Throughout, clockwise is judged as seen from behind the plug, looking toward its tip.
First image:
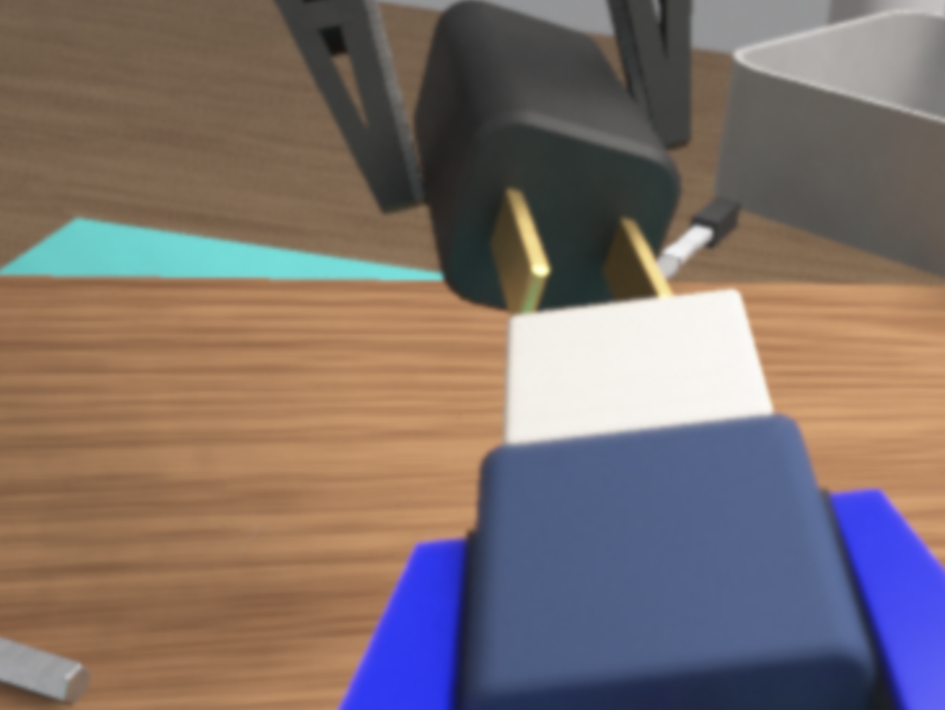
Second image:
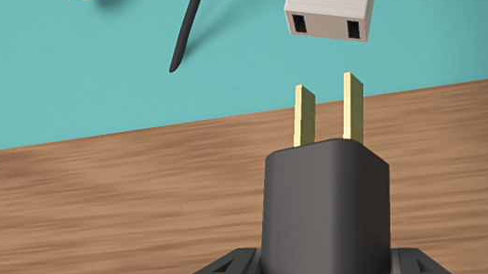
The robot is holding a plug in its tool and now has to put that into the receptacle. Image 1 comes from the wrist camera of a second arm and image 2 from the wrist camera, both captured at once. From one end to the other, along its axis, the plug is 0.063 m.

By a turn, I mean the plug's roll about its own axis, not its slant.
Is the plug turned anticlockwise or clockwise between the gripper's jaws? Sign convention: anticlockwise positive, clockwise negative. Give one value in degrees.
28
